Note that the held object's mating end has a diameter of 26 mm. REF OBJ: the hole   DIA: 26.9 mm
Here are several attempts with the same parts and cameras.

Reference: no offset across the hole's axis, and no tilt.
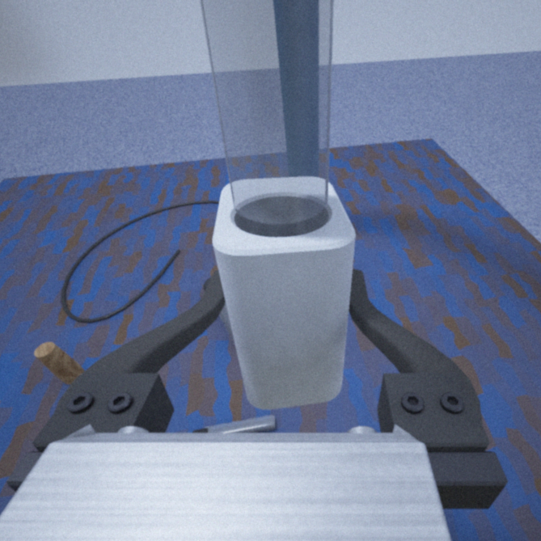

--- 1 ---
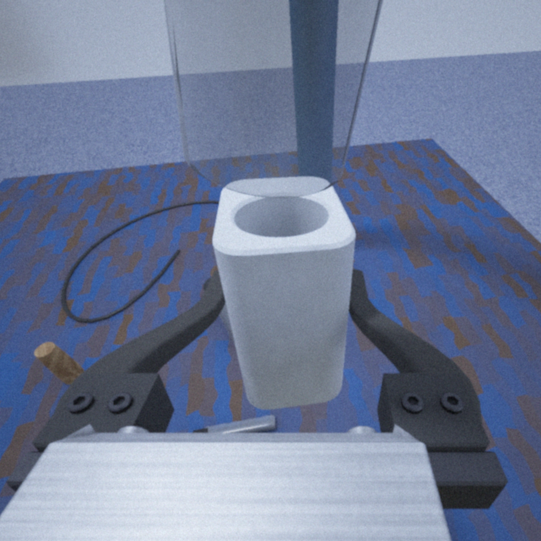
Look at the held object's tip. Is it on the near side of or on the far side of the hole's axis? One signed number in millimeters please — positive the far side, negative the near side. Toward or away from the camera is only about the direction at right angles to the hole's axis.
-29

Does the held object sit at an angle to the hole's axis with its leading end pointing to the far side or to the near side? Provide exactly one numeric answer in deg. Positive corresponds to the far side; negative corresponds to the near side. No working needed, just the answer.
+8

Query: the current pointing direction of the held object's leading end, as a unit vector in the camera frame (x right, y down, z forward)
[-0.16, 0.69, 0.71]

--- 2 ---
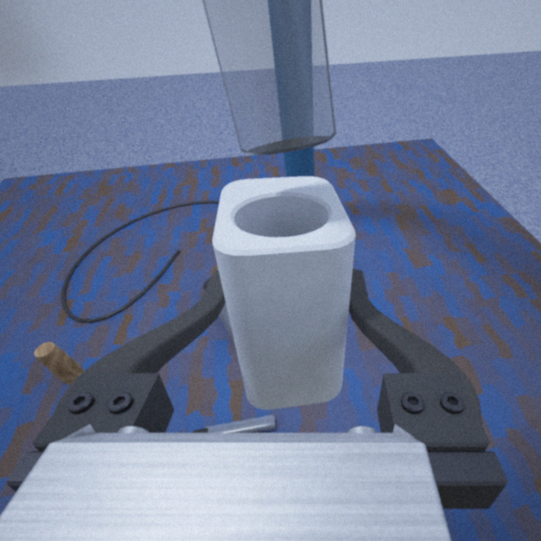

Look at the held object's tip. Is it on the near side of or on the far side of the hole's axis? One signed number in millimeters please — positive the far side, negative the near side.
+7

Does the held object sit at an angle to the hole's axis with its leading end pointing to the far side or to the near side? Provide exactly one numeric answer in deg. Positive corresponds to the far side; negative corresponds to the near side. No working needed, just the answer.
-7

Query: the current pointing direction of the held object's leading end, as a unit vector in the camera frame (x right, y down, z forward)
[0.15, 0.84, 0.53]

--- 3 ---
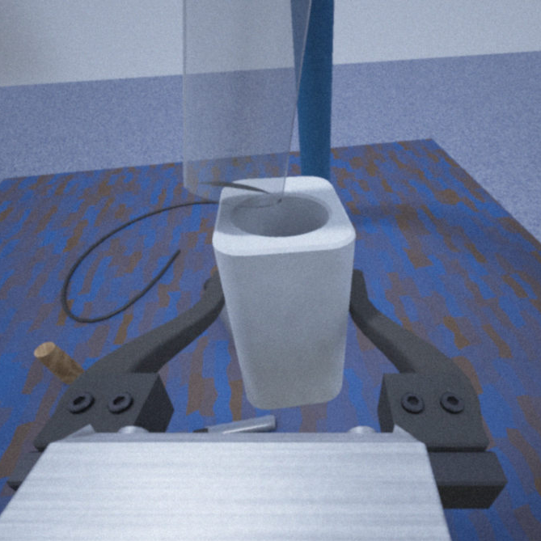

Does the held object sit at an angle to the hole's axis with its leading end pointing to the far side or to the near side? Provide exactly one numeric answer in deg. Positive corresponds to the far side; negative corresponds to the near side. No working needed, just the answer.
-7

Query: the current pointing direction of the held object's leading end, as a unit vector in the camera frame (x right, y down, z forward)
[-0.19, 0.85, 0.48]

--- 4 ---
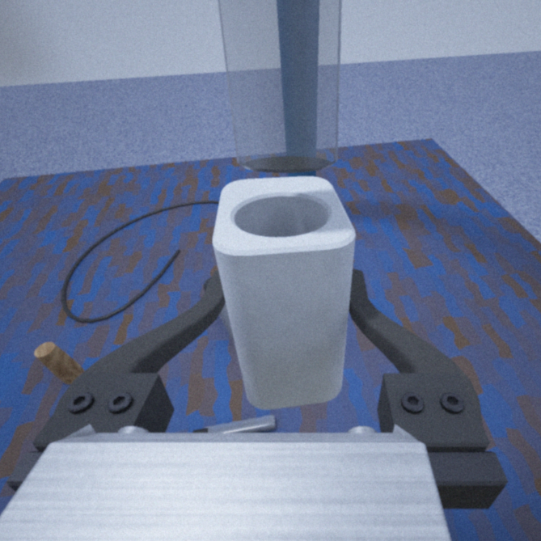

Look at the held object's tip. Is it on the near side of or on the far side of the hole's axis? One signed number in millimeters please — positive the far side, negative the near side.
+1

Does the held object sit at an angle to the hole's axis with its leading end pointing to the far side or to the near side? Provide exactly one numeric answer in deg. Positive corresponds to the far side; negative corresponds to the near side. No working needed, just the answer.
-8

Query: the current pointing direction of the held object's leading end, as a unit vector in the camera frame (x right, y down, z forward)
[0.00, 0.86, 0.51]
